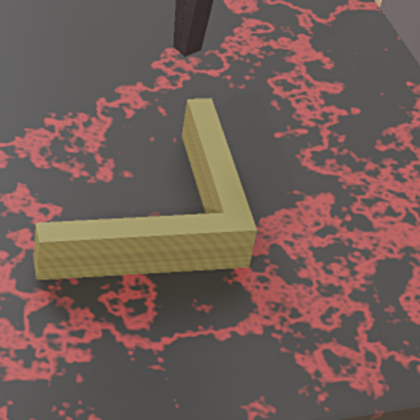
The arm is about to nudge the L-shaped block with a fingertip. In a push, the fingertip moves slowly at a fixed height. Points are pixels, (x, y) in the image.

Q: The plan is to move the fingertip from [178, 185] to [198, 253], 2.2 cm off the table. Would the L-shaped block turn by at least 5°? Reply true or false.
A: false
